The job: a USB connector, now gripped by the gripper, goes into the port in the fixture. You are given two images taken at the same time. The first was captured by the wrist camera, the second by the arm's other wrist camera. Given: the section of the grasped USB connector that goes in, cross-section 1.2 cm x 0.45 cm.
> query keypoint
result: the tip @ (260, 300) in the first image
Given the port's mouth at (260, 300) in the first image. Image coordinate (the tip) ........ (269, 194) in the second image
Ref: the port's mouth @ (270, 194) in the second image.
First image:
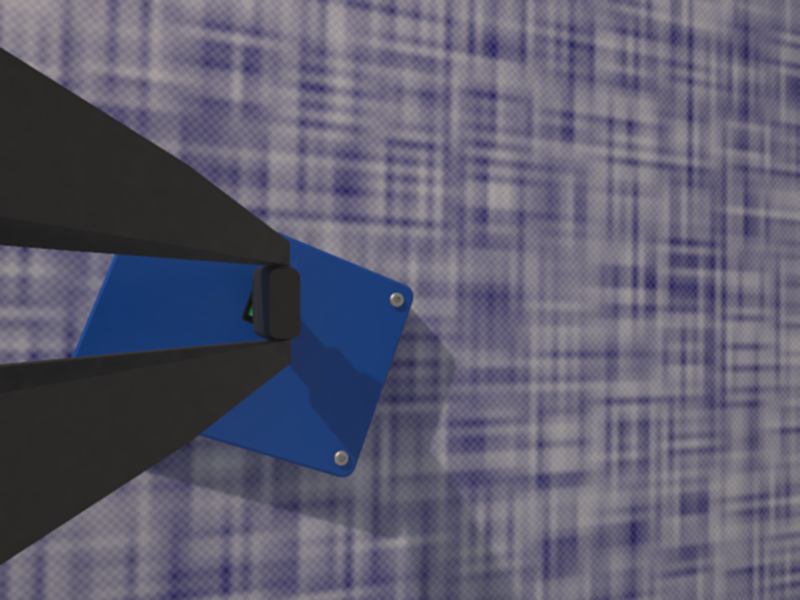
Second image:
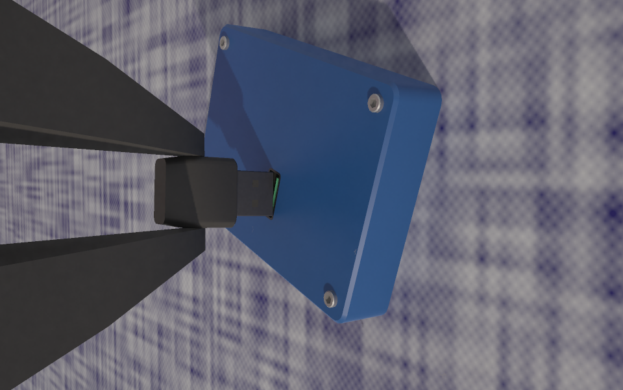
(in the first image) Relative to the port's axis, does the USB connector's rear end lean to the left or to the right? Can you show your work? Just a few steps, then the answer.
Tip at (260, 300)
30 mm back along its center line: (283, 303)
If it were straight, that would be at (278, 296)
The difference has a component of 4.9 px to the right
At about 4.26 px/mm, that's 4.9 / 4.26 = 1.2 mm
Its rear end leans asin(1.2 / 30) = 2° that way, so its tip points to the left
Answer: Right
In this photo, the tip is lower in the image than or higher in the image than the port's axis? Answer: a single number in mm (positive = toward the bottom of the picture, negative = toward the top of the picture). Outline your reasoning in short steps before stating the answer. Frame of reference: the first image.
Tip at (260, 300), port at (260, 300)
Gap along the axis ≈ 0.5 mm
Pushed straight in, it lands at (260, 300)
Its miss has a component of 0.0 px toward the top of the picture
Scale that way ≈ 3.6 px/mm
Offset = 0.0 / 3.6 = 0.0 mm
Answer: 0.0
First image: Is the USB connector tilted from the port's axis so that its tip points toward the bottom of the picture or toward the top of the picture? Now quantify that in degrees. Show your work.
Tip at (260, 300)
30 mm back along its center line: (283, 303)
If it were straight, that would be at (278, 296)
The difference has a component of 6.6 px toward the bottom of the picture
At about 4.25 px/mm, that's 6.6 / 4.25 = 1.6 mm
Its rear end leans asin(1.6 / 30) = 3° that way, so its tip points toward the top of the picture
Answer: Up, 3°
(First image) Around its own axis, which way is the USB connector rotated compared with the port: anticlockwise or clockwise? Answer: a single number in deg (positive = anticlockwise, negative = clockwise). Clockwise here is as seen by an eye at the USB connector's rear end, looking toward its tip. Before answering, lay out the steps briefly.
Across its tip, its midline runs from (260, 278) to (260, 321)
Matched to the port, that would run from (268, 280) to (252, 320)
So it's rolled about 21° anticlockwise
Answer: 21
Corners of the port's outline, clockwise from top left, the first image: (259, 275), (276, 282), (260, 324), (243, 318)
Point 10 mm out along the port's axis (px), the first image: (265, 299)
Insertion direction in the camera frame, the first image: [-0.35, 0.02, 0.94]
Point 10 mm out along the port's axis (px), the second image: (239, 195)
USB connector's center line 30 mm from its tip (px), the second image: (165, 191)
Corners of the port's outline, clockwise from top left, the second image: (270, 169), (279, 175), (271, 218), (262, 211)
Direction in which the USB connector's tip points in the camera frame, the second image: [0.82, 0.02, 0.57]
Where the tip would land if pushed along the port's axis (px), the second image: (270, 194)
